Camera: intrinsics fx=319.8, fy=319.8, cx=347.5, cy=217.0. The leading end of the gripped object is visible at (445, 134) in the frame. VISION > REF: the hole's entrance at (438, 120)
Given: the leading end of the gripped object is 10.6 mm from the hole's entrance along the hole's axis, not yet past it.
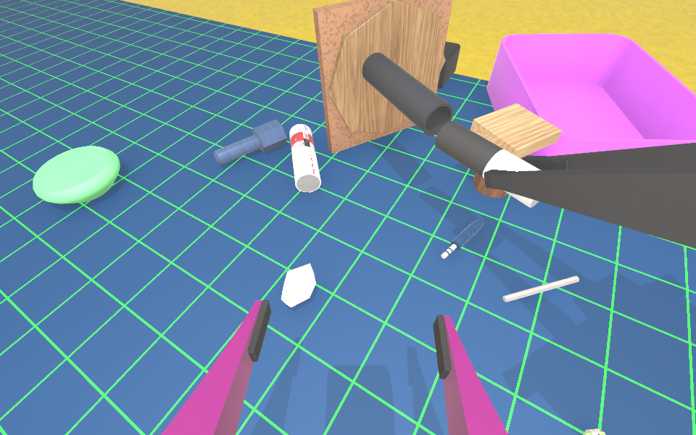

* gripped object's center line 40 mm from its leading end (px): (500, 168)
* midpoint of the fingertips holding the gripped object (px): (507, 171)
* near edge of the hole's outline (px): (431, 113)
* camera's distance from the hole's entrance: 21.8 cm
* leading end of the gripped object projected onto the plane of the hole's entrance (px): (434, 125)
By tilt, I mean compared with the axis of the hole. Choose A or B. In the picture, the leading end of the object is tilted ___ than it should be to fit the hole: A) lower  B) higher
A
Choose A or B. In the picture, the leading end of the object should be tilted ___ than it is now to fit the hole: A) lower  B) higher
B
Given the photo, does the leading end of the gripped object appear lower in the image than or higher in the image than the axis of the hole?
lower
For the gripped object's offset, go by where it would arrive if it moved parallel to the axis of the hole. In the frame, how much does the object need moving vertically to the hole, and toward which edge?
3.8 mm, toward the top edge
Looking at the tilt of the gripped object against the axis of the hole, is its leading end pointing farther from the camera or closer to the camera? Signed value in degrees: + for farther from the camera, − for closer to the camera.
-8.4
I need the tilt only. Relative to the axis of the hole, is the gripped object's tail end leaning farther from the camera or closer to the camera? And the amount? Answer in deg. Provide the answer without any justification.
farther, 8.4 degrees
